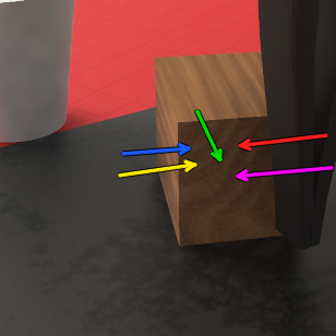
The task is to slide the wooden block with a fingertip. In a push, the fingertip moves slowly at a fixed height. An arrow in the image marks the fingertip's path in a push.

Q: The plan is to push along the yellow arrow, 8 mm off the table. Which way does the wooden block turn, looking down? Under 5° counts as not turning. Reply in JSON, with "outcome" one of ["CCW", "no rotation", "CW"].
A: {"outcome": "CW"}
